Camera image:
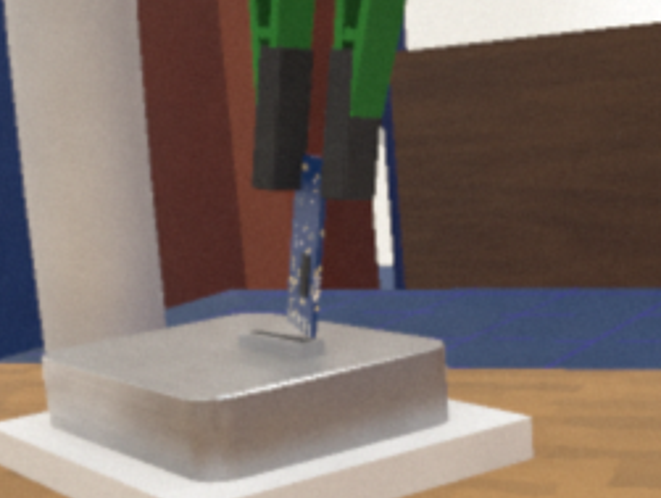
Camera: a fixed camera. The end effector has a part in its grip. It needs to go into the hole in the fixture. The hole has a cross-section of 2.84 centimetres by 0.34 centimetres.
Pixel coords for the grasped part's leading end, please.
x=300, y=329
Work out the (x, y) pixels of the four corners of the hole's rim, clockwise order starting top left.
x=247, y=332, x=257, y=330, x=313, y=340, x=302, y=342
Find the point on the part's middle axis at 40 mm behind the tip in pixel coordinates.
x=310, y=183
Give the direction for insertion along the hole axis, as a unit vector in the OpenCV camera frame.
[0.10, 0.97, 0.24]
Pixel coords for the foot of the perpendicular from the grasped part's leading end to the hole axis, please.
x=279, y=331
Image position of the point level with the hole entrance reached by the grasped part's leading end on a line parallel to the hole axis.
x=301, y=333
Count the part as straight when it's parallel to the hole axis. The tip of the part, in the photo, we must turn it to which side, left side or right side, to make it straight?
right
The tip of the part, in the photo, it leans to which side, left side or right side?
left
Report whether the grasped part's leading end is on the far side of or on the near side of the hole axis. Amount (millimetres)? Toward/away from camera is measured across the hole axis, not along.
Hard to tell from this view: somewhere between 4.0 mm to the near side and 14.0 mm to the far side. I'd look again from closer, or from another side.
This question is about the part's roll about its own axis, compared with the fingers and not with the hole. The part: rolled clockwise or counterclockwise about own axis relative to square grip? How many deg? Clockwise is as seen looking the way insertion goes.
clockwise, 29.5°
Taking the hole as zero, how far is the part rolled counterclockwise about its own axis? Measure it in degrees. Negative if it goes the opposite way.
-19.1
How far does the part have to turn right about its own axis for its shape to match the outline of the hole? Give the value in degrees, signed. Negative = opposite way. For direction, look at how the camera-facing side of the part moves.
19.1
